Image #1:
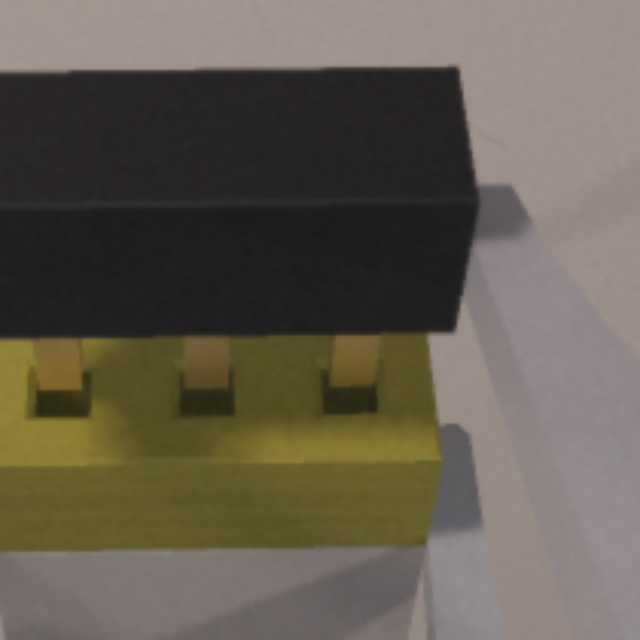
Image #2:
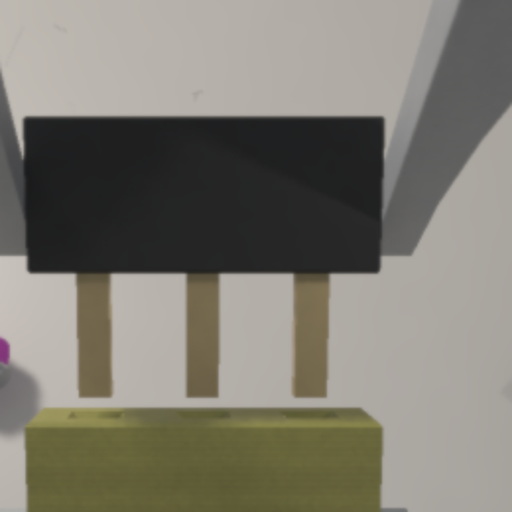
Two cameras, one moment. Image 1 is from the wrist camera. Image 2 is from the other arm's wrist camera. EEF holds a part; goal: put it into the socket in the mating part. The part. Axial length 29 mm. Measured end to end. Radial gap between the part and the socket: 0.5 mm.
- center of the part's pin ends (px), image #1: (205, 370)
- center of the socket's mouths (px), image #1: (206, 387)
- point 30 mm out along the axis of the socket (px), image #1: (207, 149)
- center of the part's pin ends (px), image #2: (202, 396)
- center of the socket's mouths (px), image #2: (203, 414)
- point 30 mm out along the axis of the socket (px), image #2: (203, 137)
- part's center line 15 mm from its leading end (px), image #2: (202, 260)
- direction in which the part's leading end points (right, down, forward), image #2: [0.00, 0.98, 0.20]
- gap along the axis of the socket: 2.1 mm
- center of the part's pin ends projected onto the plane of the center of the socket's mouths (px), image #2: (202, 414)
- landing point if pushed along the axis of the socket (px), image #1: (205, 384)
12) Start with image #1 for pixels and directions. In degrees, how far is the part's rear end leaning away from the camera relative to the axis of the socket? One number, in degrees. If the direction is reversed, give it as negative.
0
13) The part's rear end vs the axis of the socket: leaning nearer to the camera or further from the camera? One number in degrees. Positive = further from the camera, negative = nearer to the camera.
0
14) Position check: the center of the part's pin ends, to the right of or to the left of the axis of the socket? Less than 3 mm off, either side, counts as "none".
none
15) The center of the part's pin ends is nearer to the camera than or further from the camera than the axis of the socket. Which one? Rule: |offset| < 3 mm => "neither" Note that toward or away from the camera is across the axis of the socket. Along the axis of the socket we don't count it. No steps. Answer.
neither
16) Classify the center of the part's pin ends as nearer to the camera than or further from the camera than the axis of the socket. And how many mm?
0.4 mm further
